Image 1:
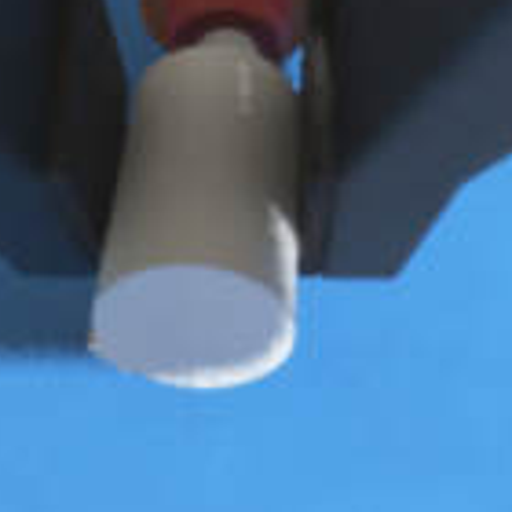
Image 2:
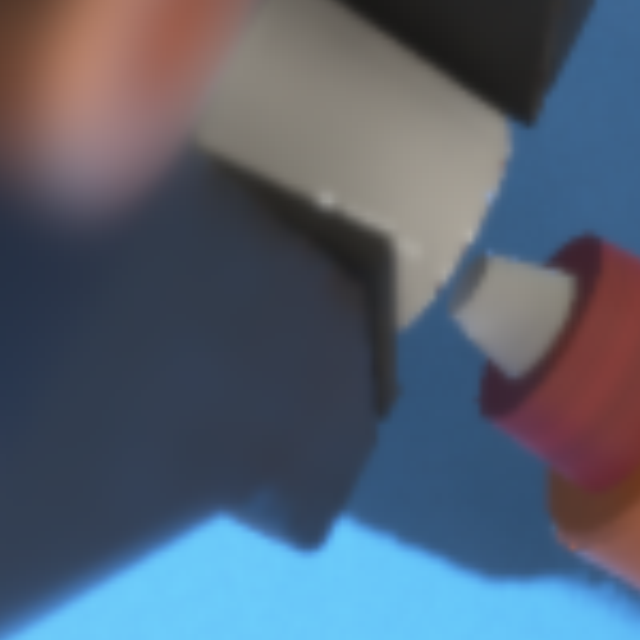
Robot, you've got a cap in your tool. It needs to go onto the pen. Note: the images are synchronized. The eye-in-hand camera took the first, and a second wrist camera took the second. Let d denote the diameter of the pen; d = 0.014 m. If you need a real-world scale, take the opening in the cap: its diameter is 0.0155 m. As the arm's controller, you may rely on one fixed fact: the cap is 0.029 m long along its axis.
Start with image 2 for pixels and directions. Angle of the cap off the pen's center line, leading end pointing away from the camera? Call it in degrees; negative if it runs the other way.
1
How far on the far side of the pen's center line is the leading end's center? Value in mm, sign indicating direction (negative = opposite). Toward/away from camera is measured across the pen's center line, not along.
0.1
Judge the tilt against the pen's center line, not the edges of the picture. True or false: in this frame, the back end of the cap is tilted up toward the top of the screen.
True
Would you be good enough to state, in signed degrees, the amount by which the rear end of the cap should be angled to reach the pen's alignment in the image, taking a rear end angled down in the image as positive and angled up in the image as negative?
+2°
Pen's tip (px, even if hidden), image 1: [224, 85]
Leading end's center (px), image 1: [218, 109]
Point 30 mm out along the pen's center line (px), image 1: [212, 316]
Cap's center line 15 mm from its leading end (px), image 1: [206, 215]
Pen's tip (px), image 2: [468, 283]
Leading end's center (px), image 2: [419, 242]
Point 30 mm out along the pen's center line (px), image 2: [15, 10]
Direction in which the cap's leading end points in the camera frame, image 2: [0.80, 0.54, 0.27]
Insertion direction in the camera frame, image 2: [0.83, 0.51, 0.25]
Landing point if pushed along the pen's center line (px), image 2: [473, 274]
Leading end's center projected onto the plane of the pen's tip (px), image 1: [219, 84]
